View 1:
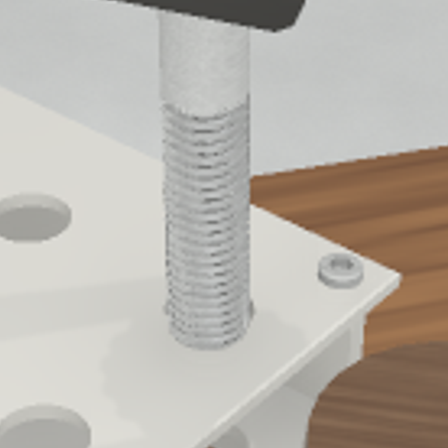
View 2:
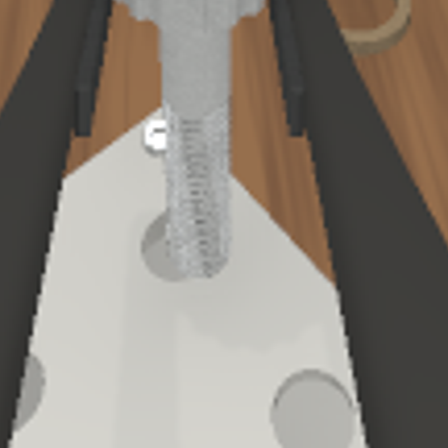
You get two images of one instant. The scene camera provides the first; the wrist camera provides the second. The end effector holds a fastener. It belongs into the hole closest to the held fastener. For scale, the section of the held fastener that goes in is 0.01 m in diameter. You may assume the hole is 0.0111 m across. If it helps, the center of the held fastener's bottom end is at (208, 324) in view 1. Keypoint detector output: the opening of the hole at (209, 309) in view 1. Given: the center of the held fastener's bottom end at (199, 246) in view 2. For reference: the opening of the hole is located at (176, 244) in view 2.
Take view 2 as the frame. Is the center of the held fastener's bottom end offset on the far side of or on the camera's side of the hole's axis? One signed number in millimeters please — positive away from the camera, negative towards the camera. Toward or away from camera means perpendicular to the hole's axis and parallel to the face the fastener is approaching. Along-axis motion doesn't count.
-1
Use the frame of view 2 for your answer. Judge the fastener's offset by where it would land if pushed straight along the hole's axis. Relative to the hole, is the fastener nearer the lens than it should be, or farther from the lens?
Nearer
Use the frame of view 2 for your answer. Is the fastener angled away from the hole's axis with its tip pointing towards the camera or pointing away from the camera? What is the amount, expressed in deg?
Away, 2.9°
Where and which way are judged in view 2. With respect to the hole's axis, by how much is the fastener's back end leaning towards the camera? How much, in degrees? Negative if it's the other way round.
2.9
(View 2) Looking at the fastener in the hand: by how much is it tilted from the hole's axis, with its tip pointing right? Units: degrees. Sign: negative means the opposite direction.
-3.4
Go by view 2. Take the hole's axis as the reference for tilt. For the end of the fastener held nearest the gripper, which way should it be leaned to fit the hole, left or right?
left
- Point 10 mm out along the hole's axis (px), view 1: (210, 243)
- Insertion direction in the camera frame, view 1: [-0.03, 0.79, 0.61]
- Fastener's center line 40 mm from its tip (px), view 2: (195, 62)
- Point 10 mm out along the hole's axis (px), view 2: (171, 199)
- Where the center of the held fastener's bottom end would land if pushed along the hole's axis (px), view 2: (199, 248)
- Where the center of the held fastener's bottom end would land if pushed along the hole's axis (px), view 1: (208, 327)
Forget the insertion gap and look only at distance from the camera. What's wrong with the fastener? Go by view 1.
Too close to the camera.
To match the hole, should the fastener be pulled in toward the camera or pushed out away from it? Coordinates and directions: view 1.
Pushed out
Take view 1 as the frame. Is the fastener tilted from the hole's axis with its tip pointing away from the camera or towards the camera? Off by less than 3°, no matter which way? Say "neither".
Away
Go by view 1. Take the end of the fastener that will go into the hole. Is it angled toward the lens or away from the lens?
Away from the lens
